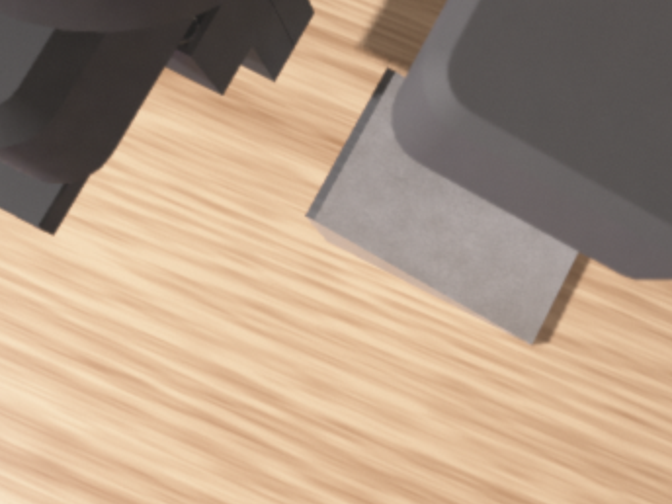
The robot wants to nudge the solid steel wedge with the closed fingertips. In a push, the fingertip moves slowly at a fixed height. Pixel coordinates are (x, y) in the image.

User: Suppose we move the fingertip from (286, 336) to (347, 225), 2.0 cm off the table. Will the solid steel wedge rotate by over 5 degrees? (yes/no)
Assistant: yes
